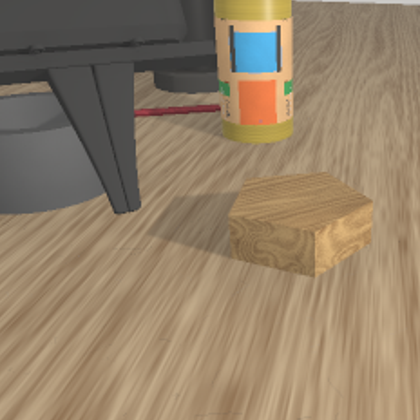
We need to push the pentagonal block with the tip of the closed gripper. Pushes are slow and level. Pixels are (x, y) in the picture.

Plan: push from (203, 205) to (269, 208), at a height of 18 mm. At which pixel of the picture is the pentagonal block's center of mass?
(298, 218)

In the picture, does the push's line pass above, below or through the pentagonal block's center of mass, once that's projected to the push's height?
Through it

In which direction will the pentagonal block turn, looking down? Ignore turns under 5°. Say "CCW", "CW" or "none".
none
